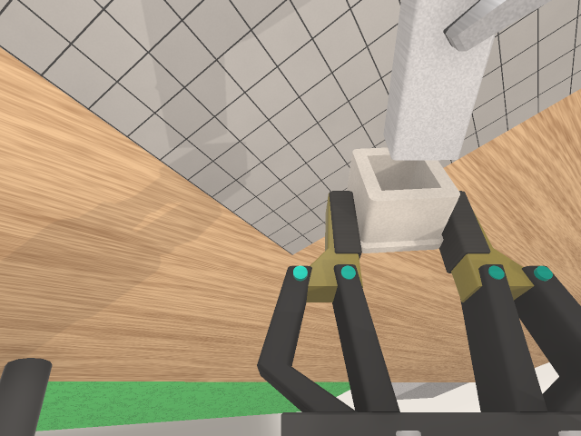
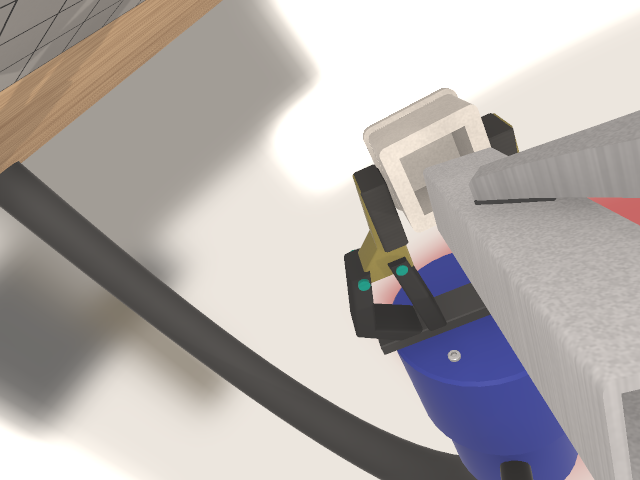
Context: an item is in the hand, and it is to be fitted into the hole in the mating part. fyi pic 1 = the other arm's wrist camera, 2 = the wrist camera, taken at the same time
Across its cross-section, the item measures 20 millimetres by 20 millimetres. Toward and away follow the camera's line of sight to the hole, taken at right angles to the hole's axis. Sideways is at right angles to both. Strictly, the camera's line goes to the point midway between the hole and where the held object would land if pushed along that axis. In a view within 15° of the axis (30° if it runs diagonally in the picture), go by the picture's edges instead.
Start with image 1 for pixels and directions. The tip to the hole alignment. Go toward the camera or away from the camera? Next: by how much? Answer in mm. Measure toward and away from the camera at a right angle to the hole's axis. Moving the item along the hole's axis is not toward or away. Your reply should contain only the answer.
away, 2 mm

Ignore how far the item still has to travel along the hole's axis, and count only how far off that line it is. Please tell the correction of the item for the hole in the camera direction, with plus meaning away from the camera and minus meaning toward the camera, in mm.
+2 mm

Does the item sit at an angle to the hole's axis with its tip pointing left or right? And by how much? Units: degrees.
right, 4.9°

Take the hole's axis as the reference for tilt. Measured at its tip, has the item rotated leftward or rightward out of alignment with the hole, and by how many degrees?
Rightward, 4.9°

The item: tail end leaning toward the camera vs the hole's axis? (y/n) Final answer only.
no

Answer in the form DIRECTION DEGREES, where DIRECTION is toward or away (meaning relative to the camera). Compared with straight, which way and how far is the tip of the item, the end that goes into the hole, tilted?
toward 4.6

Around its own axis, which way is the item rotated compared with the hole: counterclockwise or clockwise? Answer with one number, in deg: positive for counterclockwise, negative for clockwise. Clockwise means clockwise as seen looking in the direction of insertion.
-8.4

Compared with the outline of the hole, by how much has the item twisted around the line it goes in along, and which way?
Clockwise, 8.4°.

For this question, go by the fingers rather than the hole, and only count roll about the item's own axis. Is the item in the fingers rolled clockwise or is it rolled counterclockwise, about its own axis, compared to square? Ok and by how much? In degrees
clockwise, 8.2°

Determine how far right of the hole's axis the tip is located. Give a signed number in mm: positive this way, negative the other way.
+3

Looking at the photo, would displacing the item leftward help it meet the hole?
Yes
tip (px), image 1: (418, 145)
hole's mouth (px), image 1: (402, 170)
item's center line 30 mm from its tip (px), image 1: (439, 44)
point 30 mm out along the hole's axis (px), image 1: (425, 89)
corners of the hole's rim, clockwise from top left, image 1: (367, 155), (420, 153), (441, 187), (381, 190)
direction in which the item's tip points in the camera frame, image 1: [0.06, 0.79, 0.61]
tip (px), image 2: (465, 191)
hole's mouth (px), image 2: (443, 172)
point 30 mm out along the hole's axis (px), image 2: (480, 209)
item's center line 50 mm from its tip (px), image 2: (541, 265)
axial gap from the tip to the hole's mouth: 12 mm
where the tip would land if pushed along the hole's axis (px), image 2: (451, 177)
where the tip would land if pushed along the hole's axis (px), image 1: (408, 175)

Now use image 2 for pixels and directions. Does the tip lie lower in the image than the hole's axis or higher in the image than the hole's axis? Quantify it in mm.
lower, 2 mm
